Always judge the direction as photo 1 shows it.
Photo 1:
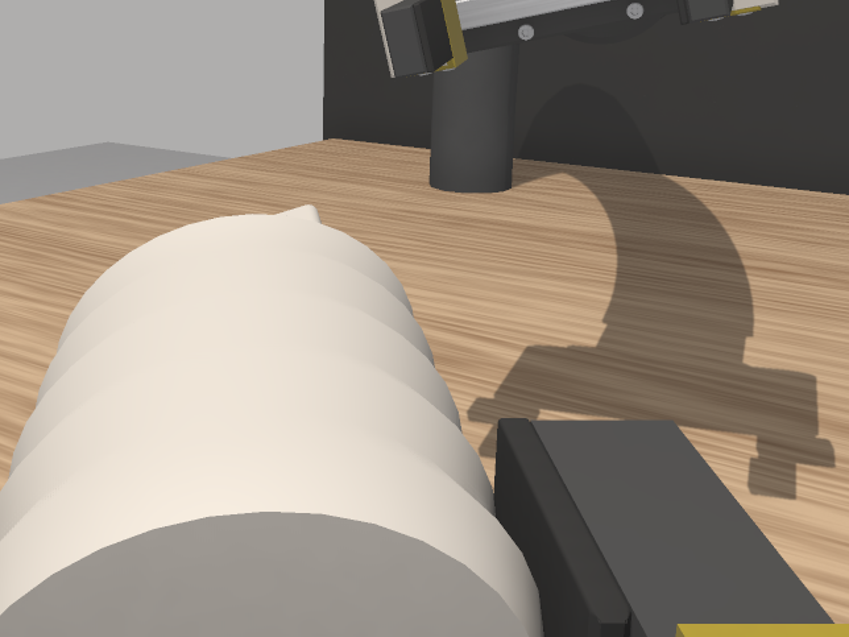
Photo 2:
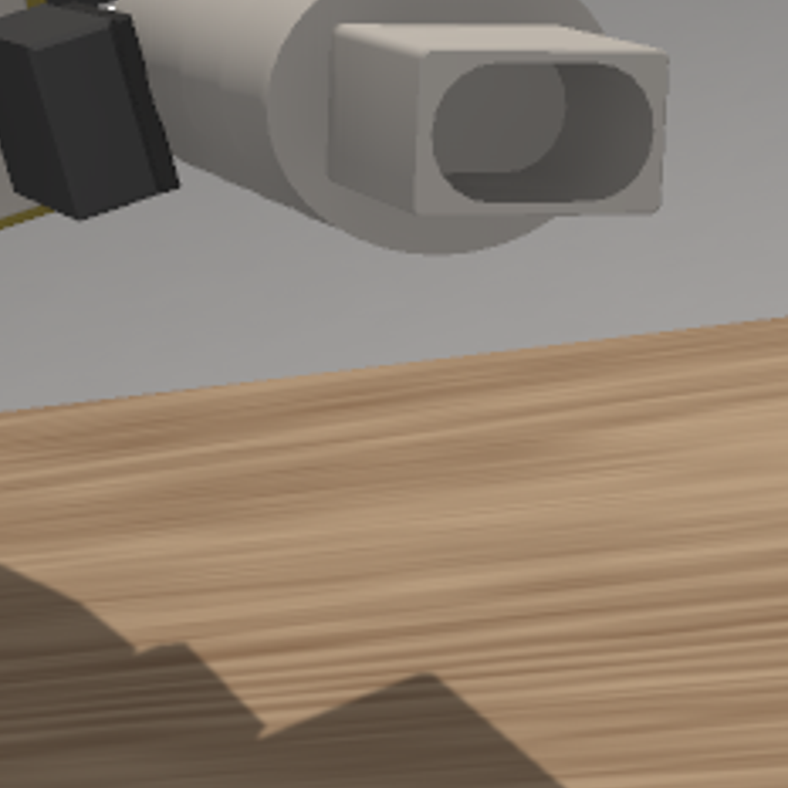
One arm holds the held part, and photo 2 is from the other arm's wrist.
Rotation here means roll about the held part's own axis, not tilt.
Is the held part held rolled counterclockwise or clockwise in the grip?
Counterclockwise

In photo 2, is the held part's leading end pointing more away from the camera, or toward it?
Toward

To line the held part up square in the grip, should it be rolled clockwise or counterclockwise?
Clockwise
